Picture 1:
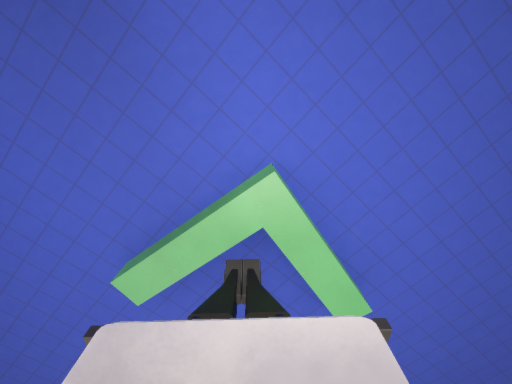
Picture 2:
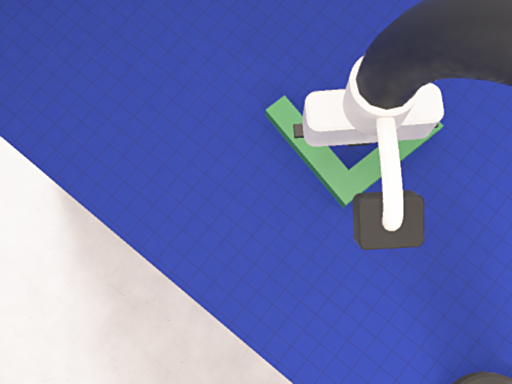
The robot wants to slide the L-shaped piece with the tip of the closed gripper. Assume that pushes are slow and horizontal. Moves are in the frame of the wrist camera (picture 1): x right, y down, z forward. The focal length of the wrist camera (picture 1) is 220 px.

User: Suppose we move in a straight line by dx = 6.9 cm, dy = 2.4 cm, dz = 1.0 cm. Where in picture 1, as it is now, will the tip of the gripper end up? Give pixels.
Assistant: (344, 294)

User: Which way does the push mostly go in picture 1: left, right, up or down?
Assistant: right

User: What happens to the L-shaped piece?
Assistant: It slides, and turns counterclockwise by about 15° (seen from above).

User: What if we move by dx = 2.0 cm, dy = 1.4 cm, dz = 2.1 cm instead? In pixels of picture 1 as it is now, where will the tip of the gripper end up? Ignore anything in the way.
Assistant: (272, 273)

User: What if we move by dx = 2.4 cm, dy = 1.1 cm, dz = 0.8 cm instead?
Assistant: (279, 274)

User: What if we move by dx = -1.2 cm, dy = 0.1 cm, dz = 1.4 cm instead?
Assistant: (227, 257)

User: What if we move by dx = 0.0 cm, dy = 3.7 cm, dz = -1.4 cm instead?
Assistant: (241, 335)
